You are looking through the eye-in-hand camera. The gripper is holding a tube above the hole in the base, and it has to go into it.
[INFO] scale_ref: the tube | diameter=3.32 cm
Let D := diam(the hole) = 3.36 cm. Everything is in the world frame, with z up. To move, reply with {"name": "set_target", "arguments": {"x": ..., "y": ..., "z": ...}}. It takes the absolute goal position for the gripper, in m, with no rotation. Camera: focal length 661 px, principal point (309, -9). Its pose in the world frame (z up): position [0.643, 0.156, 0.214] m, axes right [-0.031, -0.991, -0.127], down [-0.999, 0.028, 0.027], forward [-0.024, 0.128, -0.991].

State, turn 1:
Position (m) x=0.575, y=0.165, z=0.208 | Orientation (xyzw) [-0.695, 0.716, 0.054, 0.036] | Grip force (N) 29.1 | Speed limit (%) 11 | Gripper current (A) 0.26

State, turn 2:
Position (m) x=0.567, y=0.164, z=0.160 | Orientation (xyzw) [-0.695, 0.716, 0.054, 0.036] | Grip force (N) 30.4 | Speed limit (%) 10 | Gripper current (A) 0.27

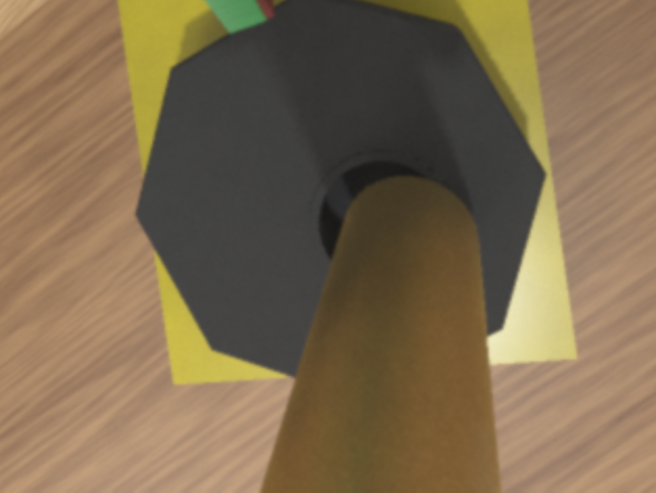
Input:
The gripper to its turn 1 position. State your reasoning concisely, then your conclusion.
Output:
Now at x=0.567, y=0.164, z=0.160
Move by x=0.008, y=0.001, z=0.048
x: 0.567 + 0.008 = 0.575
y: 0.164 + 0.001 = 0.165
z: 0.160 + 0.048 = 0.208
=> {"name": "set_target", "arguments": {"x": 0.575, "y": 0.165, "z": 0.208}}

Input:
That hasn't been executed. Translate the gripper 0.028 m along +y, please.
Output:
{"name": "set_target", "arguments": {"x": 0.567, "y": 0.192, "z": 0.160}}

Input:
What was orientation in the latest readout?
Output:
[-0.695, 0.716, 0.054, 0.036]

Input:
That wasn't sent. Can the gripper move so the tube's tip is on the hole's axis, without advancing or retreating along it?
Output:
{"name": "set_target", "arguments": {"x": 0.568, "y": 0.170, "z": 0.160}}
